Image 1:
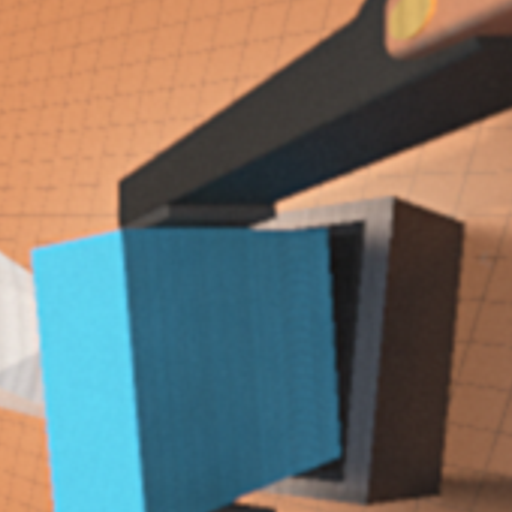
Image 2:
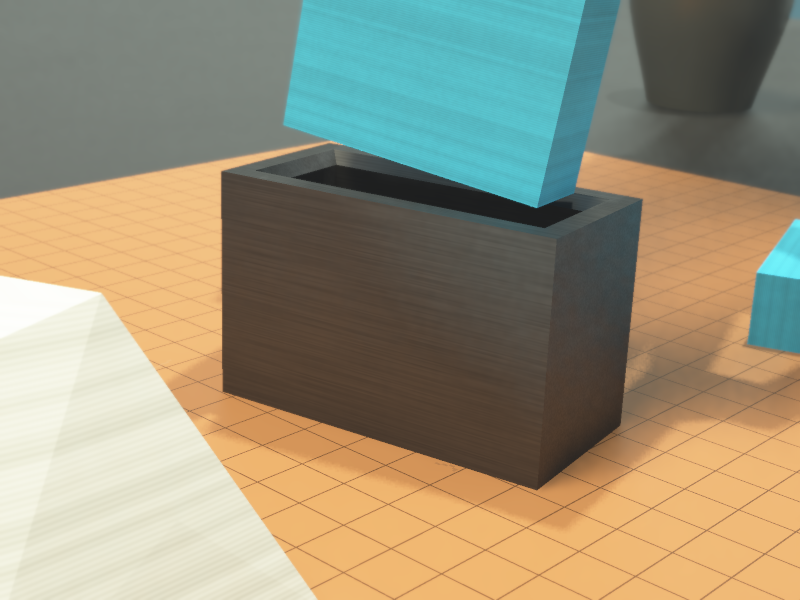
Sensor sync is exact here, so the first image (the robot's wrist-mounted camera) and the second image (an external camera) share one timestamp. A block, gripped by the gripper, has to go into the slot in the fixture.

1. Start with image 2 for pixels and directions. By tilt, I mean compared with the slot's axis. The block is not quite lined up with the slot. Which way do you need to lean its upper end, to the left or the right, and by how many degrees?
To the left, 8.6°
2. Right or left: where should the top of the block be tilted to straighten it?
left
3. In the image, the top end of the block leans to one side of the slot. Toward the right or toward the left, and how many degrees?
Toward the right, 8.6°
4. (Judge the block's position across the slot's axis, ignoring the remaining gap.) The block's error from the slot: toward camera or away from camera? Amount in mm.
Away from camera, 1.6 mm.
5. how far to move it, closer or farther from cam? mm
closer, 1.6 mm
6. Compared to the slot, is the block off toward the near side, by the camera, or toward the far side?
Toward the far side, 1.6 mm.
